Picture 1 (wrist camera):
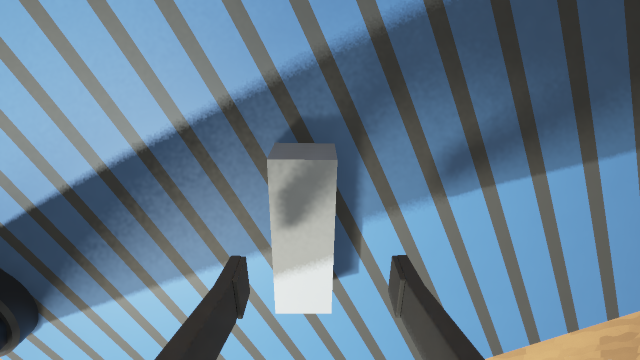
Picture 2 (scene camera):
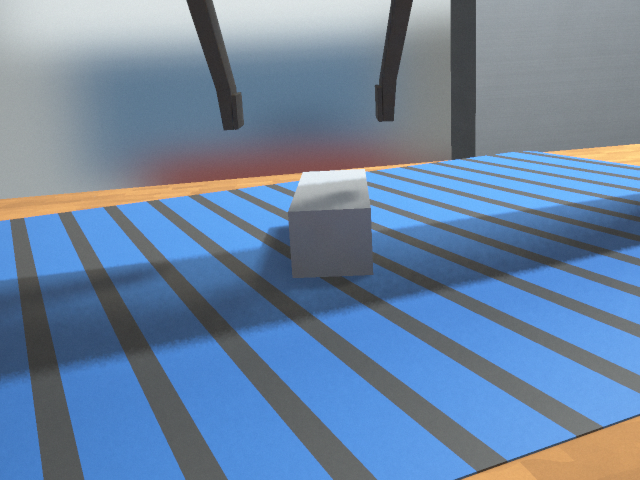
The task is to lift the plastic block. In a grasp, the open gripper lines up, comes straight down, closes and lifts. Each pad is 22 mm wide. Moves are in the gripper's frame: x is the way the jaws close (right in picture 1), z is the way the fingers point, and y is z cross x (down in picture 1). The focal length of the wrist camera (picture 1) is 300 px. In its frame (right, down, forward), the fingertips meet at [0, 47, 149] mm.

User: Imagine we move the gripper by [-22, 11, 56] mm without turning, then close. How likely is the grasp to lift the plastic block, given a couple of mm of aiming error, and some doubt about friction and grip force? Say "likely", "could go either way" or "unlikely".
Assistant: likely

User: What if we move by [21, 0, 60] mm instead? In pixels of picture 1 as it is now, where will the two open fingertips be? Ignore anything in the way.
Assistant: [298, 214] and [401, 213]

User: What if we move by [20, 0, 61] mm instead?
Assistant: [296, 213] and [398, 212]
